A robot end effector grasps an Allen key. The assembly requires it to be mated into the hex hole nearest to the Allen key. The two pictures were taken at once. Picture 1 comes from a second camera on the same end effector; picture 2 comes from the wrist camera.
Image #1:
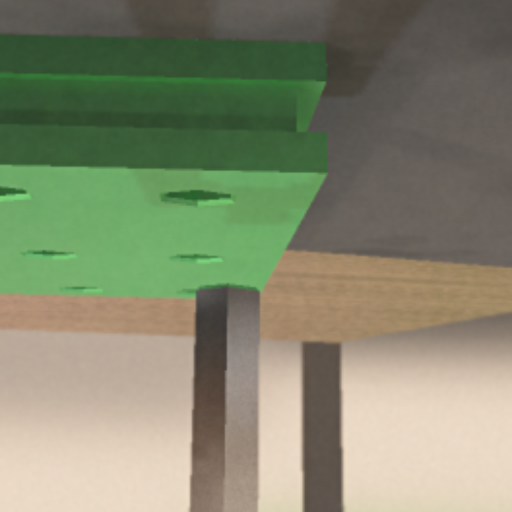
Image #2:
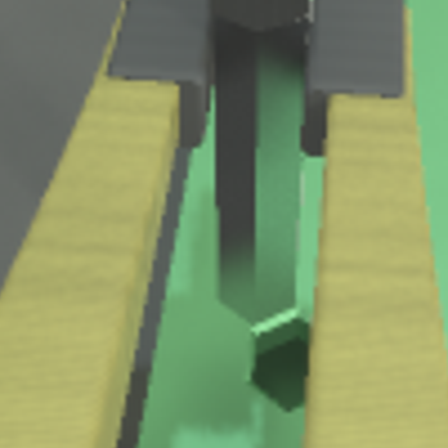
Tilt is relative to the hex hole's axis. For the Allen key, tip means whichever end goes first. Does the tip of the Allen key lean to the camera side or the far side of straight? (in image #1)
It leans to the far side, by 4°.

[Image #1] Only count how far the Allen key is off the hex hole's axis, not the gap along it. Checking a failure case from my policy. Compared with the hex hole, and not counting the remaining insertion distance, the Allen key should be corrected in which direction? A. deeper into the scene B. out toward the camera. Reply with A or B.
B

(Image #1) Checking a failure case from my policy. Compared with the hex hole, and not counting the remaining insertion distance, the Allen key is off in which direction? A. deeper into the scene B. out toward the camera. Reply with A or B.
A

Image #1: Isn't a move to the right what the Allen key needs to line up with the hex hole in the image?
No
